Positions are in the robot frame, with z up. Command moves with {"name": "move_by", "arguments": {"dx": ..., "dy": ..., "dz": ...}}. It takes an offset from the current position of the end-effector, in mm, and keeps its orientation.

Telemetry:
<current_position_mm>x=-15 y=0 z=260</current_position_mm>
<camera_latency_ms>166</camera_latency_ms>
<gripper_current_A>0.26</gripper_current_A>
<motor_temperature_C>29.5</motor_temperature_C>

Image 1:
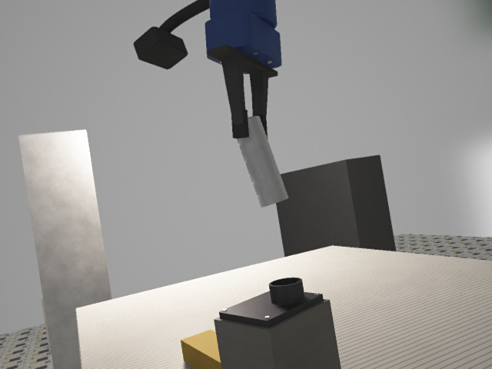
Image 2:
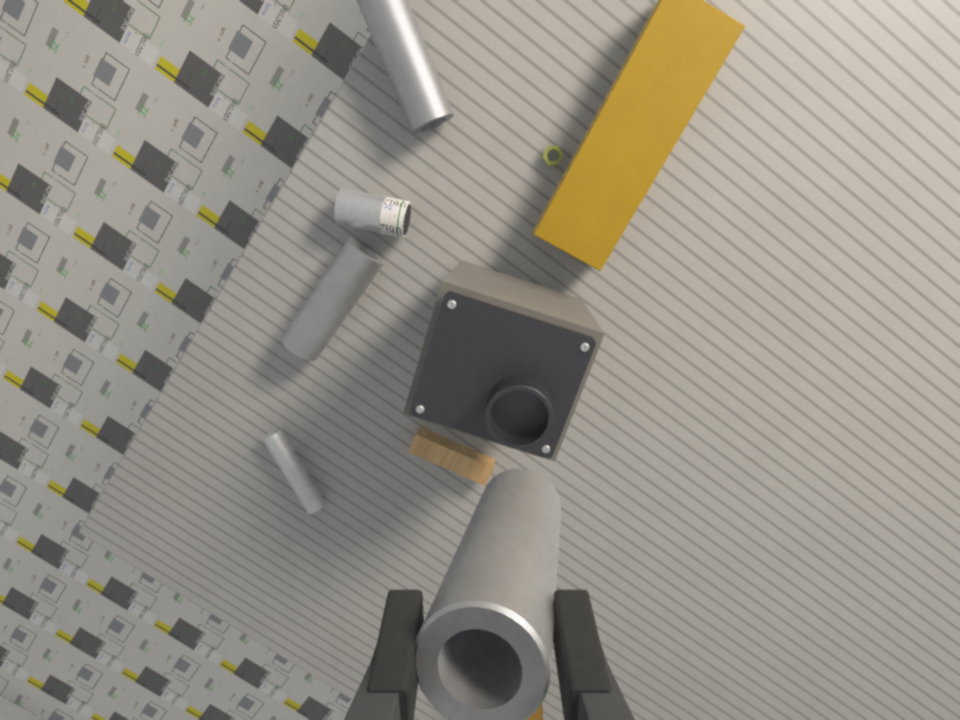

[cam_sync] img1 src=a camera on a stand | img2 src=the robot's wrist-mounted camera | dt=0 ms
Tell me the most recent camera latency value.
166 ms
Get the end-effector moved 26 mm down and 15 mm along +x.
{"name": "move_by", "arguments": {"dx": 15, "dy": 0, "dz": -26}}
